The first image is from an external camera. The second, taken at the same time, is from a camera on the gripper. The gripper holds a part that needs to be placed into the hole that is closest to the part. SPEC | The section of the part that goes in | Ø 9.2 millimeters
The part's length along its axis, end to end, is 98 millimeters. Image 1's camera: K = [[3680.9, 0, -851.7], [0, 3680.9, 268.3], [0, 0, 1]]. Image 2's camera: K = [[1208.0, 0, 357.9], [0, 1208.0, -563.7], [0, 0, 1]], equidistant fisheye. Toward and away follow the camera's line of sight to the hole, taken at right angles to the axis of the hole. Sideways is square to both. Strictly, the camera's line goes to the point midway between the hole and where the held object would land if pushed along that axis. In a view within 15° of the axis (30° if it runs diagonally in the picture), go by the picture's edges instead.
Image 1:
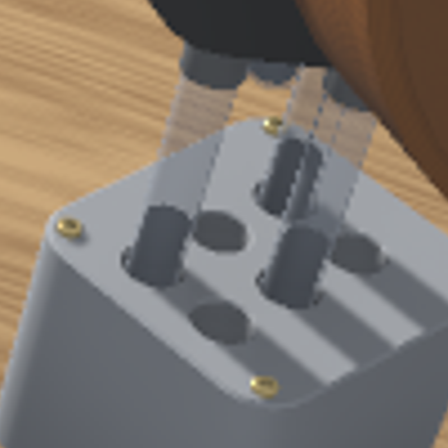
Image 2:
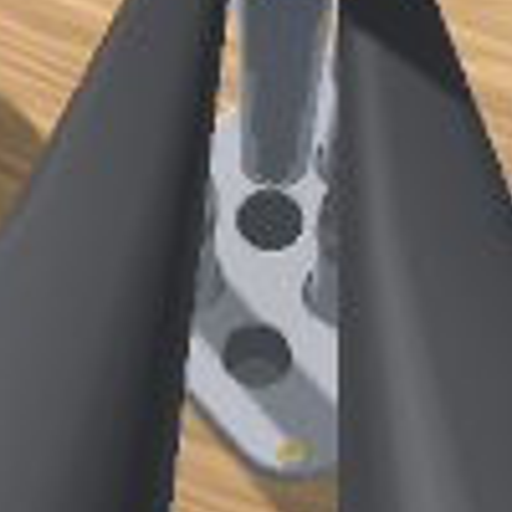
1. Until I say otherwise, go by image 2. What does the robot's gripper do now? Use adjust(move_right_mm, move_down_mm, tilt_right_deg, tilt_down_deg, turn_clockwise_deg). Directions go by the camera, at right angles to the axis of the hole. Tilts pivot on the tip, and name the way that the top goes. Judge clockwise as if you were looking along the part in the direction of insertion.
adjust(0.0, -0.1, 0, 0, 0)
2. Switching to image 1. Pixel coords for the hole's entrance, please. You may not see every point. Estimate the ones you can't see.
(220, 231)
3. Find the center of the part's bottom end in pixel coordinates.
(270, 74)
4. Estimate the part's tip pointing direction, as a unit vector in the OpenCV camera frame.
[-0.04, 0.73, 0.68]
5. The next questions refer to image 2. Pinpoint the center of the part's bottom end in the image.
(274, 160)
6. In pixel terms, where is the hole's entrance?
(271, 220)
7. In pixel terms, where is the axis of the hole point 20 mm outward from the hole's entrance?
(273, 189)
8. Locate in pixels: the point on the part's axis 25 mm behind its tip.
(278, 100)
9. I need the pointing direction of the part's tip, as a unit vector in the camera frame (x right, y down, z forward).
[-0.07, 0.78, 0.62]
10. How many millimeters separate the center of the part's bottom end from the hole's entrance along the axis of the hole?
36 mm
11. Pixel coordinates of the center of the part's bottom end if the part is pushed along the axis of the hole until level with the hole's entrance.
(271, 221)
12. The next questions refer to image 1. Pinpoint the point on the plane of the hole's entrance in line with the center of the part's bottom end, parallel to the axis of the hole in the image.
(220, 232)
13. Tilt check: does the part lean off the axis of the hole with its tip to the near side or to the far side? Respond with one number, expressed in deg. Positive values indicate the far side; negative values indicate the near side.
0.0
